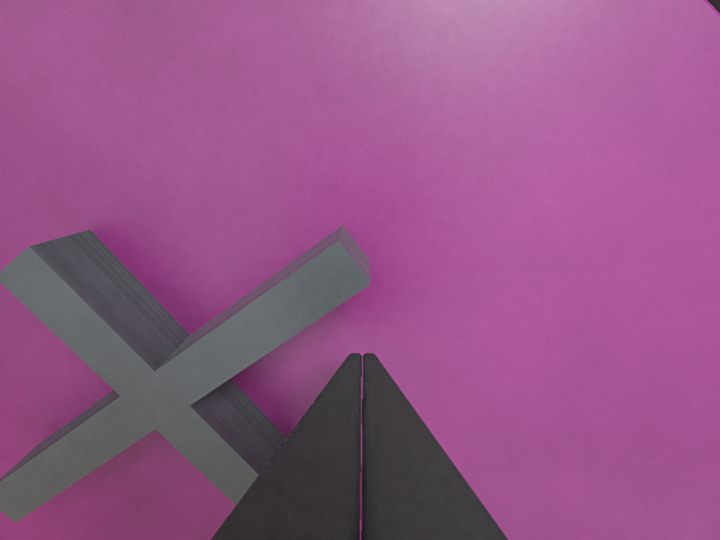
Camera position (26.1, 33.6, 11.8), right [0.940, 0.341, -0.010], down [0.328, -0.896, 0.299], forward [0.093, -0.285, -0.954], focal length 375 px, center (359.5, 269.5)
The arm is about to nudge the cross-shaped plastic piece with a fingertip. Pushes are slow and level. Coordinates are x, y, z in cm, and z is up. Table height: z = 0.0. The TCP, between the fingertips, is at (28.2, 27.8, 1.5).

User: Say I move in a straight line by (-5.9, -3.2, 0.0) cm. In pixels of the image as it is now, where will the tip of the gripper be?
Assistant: (154, 387)

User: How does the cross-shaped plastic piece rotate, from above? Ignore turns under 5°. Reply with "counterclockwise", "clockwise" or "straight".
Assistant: straight
